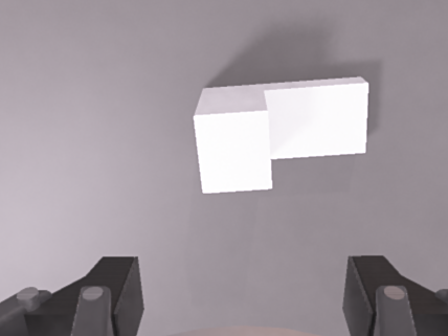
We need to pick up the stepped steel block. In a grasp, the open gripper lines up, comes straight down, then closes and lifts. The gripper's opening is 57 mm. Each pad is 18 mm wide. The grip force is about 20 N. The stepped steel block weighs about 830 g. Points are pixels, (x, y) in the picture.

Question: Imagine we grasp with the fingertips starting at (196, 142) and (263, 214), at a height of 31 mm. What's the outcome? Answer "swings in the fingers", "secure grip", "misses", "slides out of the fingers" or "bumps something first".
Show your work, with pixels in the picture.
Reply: Way in: a finger hits the stepped steel block at (198, 152).
Answer: bumps something first
